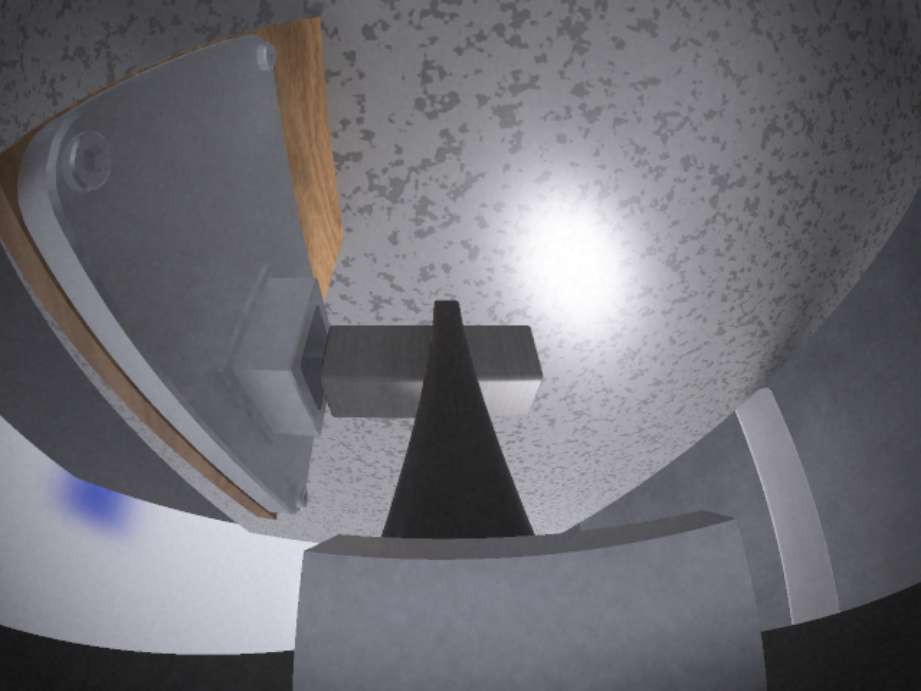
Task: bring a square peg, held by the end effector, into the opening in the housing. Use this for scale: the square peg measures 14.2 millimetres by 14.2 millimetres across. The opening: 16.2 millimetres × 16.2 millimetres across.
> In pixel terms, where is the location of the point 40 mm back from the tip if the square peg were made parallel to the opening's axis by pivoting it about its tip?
(523, 374)
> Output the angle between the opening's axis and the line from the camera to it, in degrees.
73 deg
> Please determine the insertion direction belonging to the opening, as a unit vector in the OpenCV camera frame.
[-1.00, -0.01, -0.04]
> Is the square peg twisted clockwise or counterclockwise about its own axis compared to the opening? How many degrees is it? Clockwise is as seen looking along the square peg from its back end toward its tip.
Clockwise, 1 deg
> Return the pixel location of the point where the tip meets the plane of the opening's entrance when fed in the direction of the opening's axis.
(322, 371)
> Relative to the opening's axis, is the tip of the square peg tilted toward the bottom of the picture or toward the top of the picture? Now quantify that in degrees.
Down, 1 deg
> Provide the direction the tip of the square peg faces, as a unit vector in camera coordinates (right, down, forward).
[-1.00, 0.00, -0.08]
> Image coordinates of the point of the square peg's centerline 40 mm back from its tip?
(521, 371)
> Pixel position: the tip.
(330, 371)
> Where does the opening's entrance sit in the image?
(318, 358)
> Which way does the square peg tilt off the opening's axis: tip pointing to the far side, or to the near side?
Near side
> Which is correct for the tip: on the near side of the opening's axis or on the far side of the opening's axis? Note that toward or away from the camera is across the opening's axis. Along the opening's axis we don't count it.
Far side
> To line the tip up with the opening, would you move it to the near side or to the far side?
Near side
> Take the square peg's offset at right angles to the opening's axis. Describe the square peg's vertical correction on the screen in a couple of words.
Move it up
